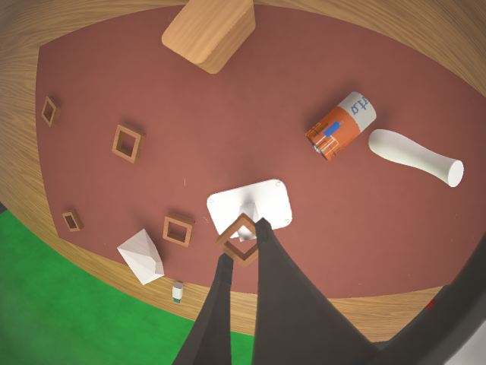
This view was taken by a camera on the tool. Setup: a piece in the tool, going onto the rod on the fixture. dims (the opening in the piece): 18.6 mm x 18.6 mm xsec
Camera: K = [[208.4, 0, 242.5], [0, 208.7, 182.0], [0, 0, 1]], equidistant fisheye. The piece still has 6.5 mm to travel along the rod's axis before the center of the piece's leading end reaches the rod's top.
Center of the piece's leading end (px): [243, 237]
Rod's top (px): [246, 232]
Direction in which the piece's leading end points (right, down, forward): [0.01, -0.18, 0.98]
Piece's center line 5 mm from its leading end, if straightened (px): [243, 241]
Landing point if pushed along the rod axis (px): [244, 232]

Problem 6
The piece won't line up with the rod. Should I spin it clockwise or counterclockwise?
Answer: Spin it 30° clockwise.

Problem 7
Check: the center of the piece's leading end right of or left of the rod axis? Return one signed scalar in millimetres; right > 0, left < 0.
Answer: -1.3

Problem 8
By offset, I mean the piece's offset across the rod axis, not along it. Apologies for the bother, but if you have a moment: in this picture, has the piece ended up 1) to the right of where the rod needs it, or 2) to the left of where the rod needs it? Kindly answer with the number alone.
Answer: 2

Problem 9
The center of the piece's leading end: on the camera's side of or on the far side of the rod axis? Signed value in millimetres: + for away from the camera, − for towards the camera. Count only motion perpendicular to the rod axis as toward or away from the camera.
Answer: 0.2

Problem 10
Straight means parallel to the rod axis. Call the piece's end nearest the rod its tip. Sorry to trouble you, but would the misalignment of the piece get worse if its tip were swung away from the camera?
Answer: Yes

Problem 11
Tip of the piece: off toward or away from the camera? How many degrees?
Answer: Away, 10°
